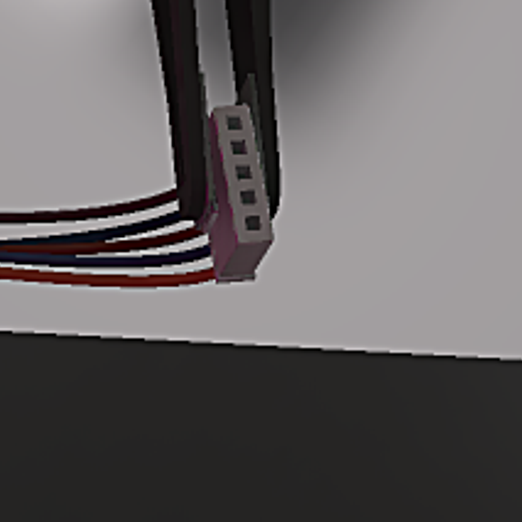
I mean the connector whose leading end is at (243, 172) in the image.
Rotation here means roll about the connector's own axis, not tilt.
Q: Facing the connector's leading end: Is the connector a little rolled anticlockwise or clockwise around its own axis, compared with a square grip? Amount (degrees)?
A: 5.1° anticlockwise
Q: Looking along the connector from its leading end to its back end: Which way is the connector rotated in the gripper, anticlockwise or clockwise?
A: anticlockwise
